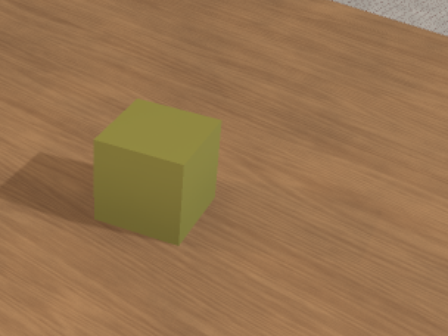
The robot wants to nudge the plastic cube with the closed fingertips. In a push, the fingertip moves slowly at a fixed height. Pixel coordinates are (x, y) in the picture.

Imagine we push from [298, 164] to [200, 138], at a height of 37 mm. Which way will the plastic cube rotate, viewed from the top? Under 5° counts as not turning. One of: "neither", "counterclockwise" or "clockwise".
counterclockwise

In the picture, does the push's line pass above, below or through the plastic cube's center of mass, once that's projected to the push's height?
Above it

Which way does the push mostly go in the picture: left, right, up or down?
left
